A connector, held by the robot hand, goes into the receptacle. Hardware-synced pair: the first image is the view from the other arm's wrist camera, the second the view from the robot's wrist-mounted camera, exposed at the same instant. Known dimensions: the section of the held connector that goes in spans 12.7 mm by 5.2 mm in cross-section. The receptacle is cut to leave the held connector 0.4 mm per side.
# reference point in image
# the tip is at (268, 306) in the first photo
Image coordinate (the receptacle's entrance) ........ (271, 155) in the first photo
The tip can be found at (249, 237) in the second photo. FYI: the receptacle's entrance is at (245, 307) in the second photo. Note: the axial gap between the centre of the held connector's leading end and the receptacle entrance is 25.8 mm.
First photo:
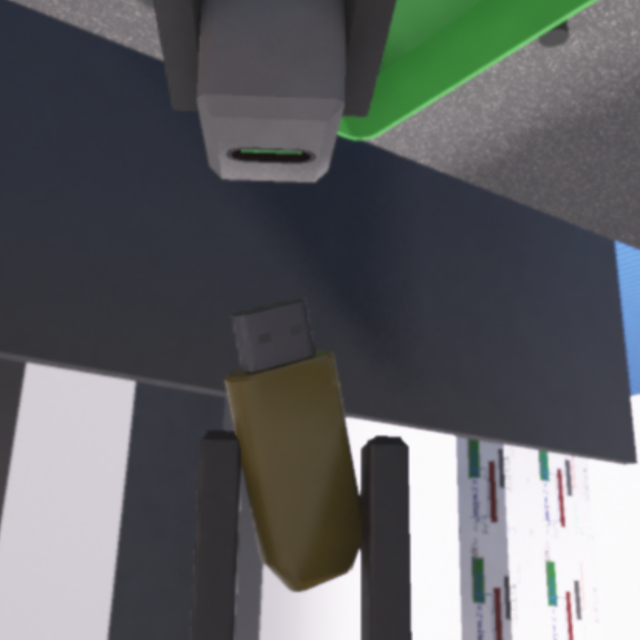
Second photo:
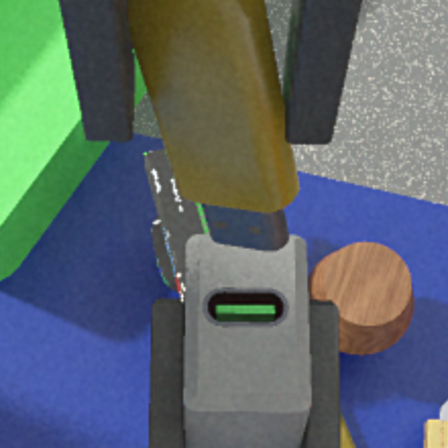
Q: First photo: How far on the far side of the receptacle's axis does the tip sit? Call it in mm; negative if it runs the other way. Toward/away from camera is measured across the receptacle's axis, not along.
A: -1.5
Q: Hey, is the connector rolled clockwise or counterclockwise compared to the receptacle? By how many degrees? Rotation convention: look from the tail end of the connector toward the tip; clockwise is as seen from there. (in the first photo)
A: 22.1° clockwise
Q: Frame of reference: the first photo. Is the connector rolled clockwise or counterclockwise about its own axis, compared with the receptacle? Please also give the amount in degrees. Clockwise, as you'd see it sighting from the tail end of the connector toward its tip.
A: 22.1° clockwise
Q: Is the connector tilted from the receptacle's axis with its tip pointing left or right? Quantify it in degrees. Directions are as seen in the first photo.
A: 12.5° left
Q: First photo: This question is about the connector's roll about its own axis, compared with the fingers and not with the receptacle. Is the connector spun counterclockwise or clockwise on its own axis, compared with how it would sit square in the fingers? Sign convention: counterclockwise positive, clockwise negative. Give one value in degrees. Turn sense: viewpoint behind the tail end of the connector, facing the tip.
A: -23.8
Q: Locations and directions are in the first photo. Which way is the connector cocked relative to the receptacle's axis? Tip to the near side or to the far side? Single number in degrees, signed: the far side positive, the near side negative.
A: -15.3
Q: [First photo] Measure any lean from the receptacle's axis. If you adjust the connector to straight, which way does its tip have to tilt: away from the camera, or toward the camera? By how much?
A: Away from the camera, 15.3 degrees
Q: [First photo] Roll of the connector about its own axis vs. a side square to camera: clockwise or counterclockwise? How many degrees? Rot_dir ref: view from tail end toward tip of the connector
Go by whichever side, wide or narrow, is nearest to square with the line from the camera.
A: 22.6° clockwise
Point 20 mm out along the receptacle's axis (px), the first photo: (267, 272)
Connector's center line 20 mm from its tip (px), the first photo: (291, 425)
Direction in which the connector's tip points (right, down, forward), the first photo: [-0.18, -0.98, -0.09]
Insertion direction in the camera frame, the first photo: [0.03, -0.98, 0.18]
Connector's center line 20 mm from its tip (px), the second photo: (223, 132)
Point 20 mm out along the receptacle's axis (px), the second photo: (250, 247)
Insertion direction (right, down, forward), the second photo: [-0.01, 0.40, 0.92]
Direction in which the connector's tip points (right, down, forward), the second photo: [0.21, 0.61, 0.76]
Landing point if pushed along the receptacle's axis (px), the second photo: (243, 314)
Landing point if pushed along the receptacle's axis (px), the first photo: (273, 152)
